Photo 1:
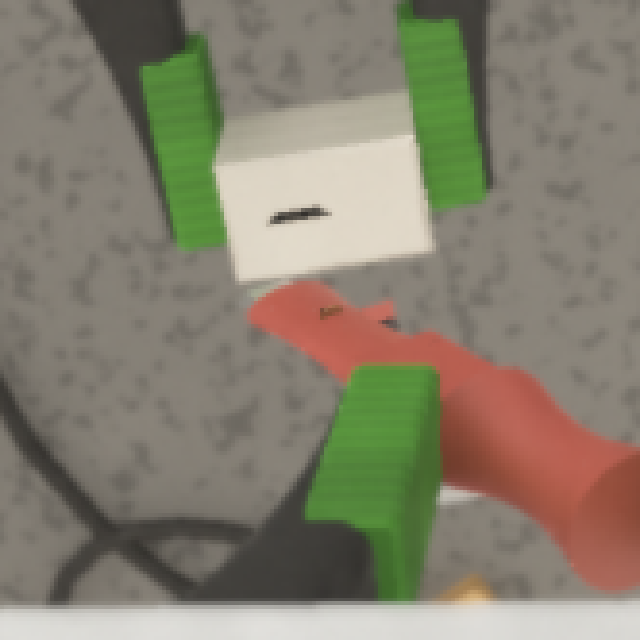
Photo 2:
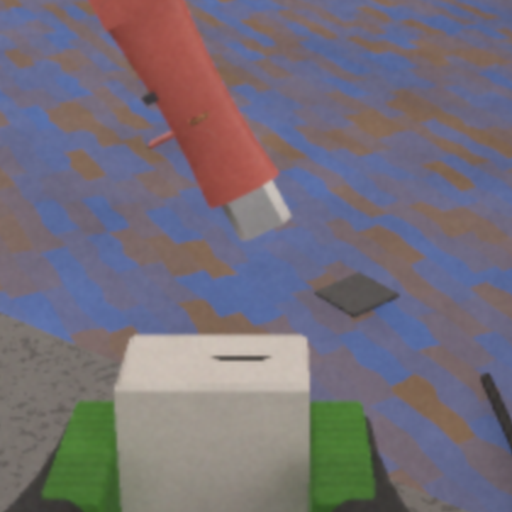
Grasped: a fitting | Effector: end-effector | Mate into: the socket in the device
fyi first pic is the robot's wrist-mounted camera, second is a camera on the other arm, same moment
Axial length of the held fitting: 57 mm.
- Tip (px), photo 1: (266, 289)
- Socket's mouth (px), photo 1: (297, 215)
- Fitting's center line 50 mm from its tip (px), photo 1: (572, 481)
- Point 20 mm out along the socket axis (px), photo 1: (290, 296)
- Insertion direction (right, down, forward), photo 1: [-0.14, -0.33, 0.93]
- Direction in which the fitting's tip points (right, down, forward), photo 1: [-0.58, -0.20, 0.79]
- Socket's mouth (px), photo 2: (241, 358)
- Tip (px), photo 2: (266, 230)
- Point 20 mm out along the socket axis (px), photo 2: (238, 174)
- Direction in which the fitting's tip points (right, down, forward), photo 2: [0.46, 0.82, 0.35]
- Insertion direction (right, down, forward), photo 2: [0.00, 0.93, 0.37]
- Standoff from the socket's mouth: 13.6 mm
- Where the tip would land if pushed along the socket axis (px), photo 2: (267, 351)
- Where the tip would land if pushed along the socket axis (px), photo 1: (273, 235)
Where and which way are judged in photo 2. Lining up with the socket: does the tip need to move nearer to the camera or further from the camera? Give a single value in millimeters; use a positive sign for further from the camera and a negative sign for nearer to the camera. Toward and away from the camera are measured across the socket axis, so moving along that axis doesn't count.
-1.6
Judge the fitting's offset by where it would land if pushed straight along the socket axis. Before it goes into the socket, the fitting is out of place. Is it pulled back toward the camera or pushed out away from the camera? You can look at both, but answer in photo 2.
Pushed out
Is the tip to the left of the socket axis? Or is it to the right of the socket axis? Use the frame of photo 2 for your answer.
Right
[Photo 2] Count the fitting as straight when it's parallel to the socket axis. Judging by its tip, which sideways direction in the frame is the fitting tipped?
Right
